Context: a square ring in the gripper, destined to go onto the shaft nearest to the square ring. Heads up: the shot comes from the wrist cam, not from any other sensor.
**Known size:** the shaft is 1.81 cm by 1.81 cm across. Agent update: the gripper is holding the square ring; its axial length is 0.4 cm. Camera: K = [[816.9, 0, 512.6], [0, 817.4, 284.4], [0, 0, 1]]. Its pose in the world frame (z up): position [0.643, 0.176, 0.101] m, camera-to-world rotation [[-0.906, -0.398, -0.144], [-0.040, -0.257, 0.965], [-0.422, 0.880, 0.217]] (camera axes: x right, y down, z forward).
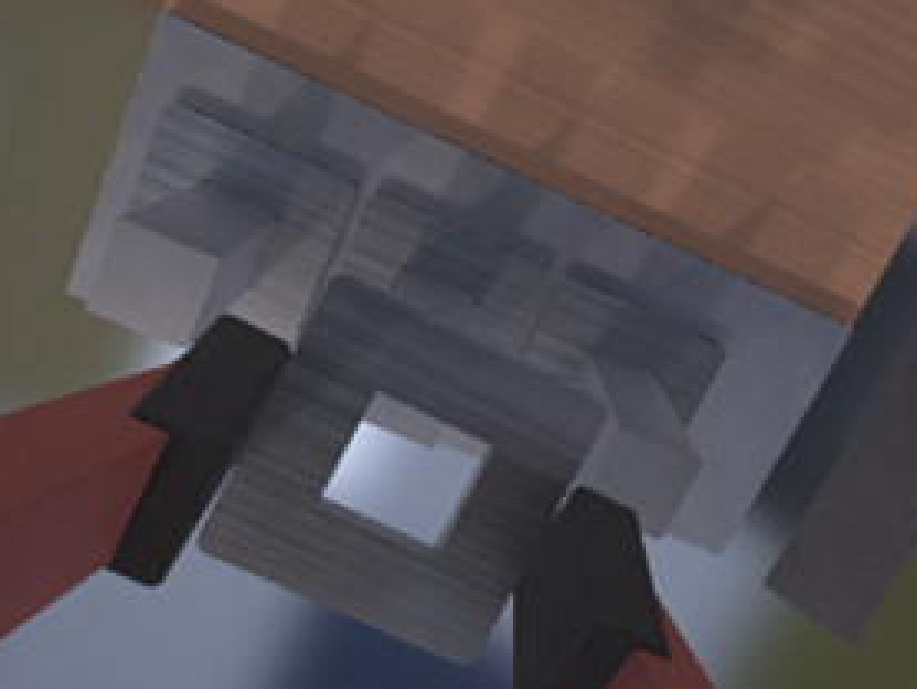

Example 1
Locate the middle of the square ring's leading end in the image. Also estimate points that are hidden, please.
(406, 466)
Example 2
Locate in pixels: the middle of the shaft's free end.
(407, 389)
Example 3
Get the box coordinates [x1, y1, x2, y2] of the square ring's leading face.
[199, 265, 606, 652]
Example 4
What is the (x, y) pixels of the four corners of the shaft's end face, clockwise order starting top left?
(380, 327), (473, 366), (433, 449), (342, 413)
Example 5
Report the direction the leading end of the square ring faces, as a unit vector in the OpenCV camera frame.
[-0.12, -0.12, 0.99]
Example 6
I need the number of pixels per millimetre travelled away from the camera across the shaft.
5.1
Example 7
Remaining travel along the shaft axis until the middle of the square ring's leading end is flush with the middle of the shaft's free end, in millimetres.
27.7 mm
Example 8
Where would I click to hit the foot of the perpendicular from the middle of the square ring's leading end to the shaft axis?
(392, 460)
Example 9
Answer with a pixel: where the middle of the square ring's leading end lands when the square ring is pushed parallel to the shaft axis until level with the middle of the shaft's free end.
(419, 394)
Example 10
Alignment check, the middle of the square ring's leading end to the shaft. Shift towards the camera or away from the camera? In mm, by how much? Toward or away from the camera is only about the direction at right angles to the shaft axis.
0.5 mm towards
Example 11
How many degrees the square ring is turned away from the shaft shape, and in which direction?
4° clockwise
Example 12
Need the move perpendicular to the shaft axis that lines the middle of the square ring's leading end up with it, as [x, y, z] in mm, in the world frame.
[2.4, 0.0, 0.0]
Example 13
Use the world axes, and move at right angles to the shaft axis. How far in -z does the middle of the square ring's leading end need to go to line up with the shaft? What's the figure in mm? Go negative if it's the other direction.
0.0
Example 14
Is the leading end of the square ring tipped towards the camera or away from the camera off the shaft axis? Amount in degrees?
9° away
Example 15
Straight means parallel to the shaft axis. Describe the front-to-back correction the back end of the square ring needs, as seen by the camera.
Leaning away from the camera
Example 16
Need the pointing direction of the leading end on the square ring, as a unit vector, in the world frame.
[0.01, 0.99, 0.15]
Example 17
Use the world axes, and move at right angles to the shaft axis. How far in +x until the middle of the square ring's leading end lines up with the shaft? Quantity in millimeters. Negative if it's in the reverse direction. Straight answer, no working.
+2.4
